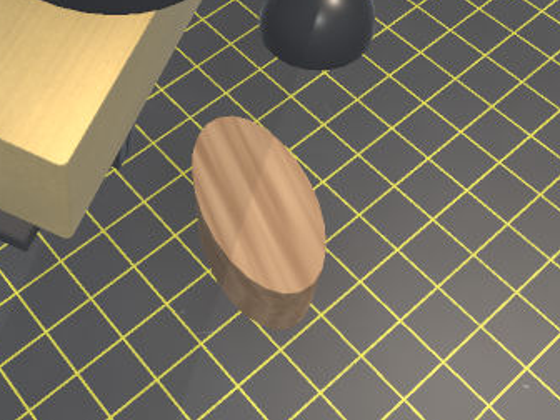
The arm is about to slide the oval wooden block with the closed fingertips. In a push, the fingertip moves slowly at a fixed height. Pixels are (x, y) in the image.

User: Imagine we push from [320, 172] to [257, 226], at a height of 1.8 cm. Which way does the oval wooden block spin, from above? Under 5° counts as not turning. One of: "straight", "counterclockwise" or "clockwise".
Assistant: straight
